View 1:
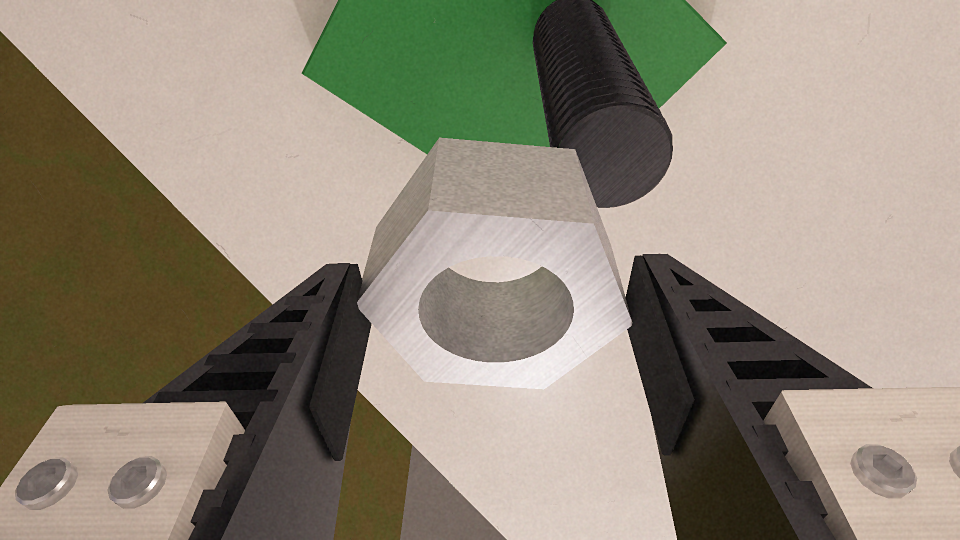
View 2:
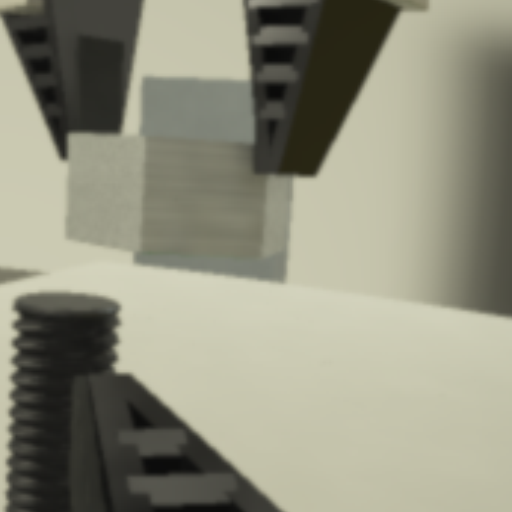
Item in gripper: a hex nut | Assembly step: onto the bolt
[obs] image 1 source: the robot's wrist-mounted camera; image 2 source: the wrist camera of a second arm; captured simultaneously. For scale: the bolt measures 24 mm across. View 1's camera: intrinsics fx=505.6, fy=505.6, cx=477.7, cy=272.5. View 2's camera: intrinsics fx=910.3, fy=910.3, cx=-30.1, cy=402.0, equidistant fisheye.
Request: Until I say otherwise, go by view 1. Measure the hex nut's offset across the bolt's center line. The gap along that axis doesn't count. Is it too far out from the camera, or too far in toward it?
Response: Too far out from the camera, 2 mm.
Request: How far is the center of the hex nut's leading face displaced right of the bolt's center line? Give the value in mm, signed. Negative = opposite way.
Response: -25
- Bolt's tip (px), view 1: [613, 162]
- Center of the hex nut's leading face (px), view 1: [494, 235]
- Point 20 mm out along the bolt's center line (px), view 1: [634, 222]
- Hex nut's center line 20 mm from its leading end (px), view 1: [495, 313]
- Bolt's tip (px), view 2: [67, 300]
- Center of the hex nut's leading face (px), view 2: [177, 244]
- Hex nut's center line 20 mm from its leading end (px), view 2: [183, 141]
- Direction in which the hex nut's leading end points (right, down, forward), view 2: [-0.02, 0.96, 0.28]
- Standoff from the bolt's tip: 15 mm
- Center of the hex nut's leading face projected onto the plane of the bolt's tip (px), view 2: [172, 317]
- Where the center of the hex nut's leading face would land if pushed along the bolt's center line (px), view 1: [494, 192]
